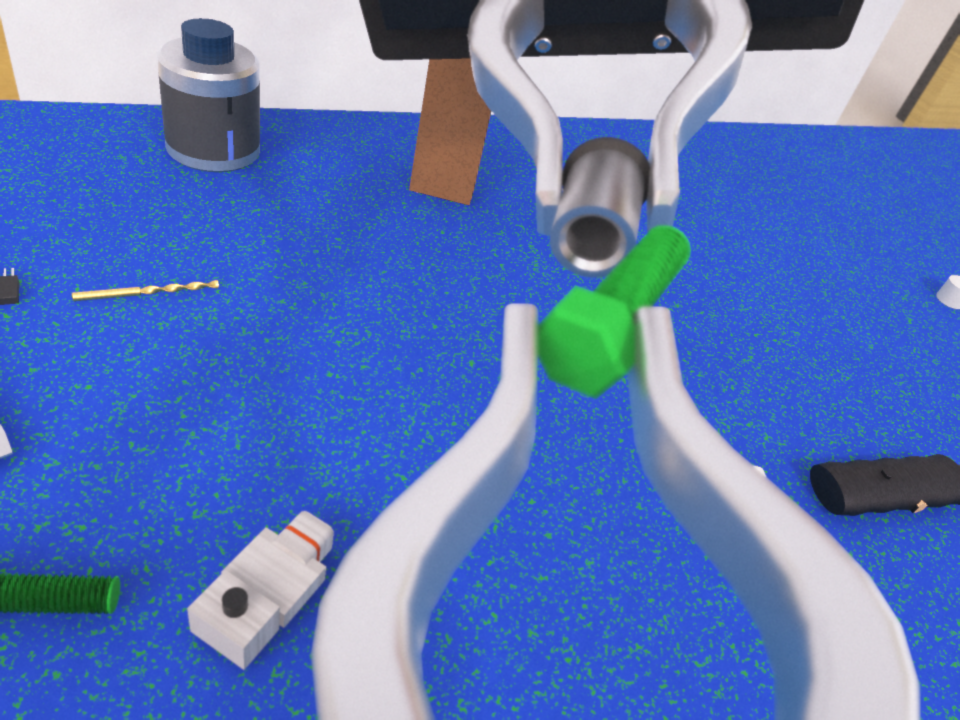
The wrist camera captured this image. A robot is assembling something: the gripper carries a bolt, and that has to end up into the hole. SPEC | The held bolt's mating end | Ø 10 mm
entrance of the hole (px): [592, 243]
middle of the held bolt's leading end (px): [667, 247]
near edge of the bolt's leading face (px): [672, 225]
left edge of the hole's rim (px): [565, 239]
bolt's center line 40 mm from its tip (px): [575, 354]
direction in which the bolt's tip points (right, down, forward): [0.54, -0.54, 0.64]
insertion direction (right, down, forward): [0.23, -0.67, 0.70]
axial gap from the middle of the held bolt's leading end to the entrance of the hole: 3.1 mm
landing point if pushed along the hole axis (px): [668, 238]
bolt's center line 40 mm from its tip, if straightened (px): [653, 388]

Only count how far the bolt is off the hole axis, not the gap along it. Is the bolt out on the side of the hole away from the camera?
No

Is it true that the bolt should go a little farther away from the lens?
Yes

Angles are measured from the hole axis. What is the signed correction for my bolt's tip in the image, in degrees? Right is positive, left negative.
-19°

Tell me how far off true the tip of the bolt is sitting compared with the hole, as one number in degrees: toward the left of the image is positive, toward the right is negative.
-19°

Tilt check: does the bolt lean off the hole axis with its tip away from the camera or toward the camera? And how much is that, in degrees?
away, 4 degrees

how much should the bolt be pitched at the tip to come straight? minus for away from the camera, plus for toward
+4°
